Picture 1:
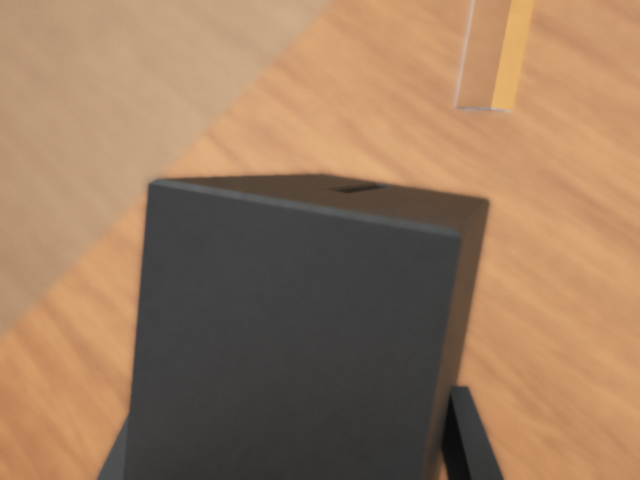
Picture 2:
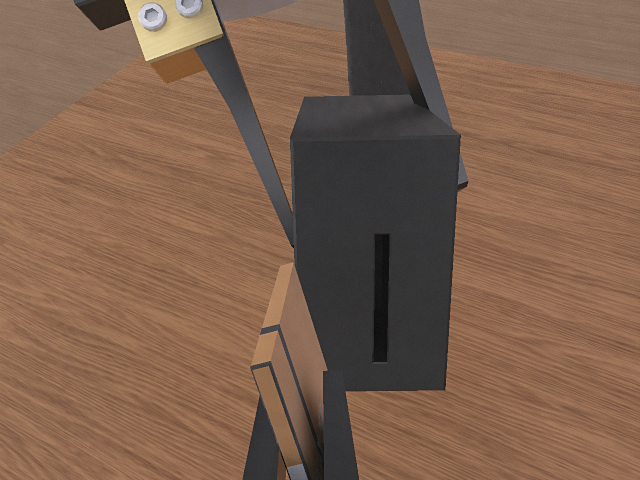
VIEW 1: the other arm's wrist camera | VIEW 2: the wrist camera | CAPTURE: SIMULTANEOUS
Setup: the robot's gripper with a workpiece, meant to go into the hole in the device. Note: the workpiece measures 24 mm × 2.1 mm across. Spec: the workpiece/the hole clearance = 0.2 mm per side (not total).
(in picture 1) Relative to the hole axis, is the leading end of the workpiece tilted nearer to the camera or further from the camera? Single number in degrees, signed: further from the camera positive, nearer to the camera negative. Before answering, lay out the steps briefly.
If it were straight, the workpiece would be seen about 95° from end-on
It's seen about 91° from end-on
Its rear end leans 95 - 91 = 4° nearer to the camera, so its leading end points further from the camera
Answer: +4
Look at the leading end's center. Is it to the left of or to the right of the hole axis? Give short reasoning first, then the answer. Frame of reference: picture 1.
Leading end at (477, 110), hole at (364, 187)
Gap along the axis ≈ 10.9 mm
Pushed straight in, it lands at (461, 202)
Its miss has a component of 98.9 px to the right
Scale that way ≈ 8.21 px/mm
Offset = 98.9 / 8.21 = 12.0 mm
Answer: right
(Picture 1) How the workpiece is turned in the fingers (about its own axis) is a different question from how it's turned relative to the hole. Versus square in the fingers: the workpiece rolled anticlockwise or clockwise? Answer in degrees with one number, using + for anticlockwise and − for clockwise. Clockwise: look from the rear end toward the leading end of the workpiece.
+15
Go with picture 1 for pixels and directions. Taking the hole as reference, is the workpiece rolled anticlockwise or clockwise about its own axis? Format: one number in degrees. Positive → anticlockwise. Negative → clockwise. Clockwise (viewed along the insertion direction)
+15
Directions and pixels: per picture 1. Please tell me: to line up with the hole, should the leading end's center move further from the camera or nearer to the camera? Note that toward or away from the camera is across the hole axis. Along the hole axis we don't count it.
further
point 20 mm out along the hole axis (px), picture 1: (388, 22)
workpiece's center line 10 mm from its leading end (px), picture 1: (494, 20)
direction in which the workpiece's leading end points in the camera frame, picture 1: [-0.13, 0.97, 0.23]
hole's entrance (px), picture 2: (381, 301)
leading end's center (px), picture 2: (309, 334)
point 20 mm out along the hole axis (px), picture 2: (393, 362)
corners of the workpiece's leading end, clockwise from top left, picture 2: (280, 265), (293, 261), (336, 398), (324, 401)
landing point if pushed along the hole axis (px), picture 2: (311, 303)
